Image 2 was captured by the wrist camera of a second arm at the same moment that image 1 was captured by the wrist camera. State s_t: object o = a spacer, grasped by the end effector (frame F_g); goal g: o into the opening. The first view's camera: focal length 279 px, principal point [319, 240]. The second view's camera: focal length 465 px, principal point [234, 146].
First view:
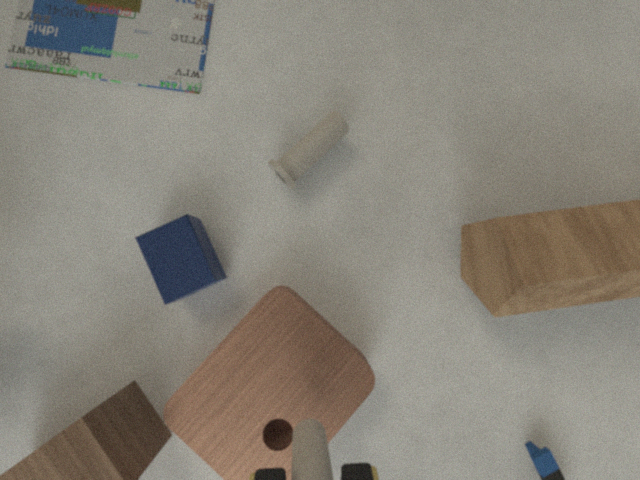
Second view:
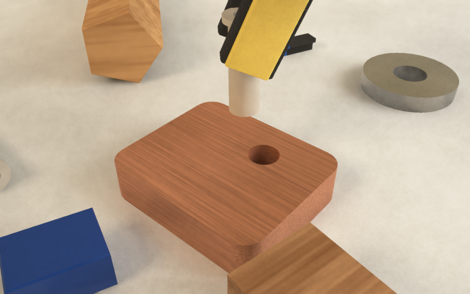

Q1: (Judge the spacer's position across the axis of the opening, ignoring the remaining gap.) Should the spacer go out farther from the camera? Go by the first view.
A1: Yes
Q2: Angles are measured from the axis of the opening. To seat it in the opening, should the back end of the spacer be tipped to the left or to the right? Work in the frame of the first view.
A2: left
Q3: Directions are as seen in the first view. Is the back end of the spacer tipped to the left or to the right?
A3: right
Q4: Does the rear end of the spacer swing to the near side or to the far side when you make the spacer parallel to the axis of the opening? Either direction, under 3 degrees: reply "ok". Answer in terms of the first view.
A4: ok
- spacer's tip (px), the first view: [309, 435]
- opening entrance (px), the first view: [278, 434]
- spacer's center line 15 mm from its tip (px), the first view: [311, 472]
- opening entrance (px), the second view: [263, 154]
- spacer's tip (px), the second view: [244, 108]
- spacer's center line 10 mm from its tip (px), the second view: [244, 82]
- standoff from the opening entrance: 12 mm
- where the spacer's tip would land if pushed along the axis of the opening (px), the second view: [243, 136]
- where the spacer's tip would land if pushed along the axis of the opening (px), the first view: [309, 415]
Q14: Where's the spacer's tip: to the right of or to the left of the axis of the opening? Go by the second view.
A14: left
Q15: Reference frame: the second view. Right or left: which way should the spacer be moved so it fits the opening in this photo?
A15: right
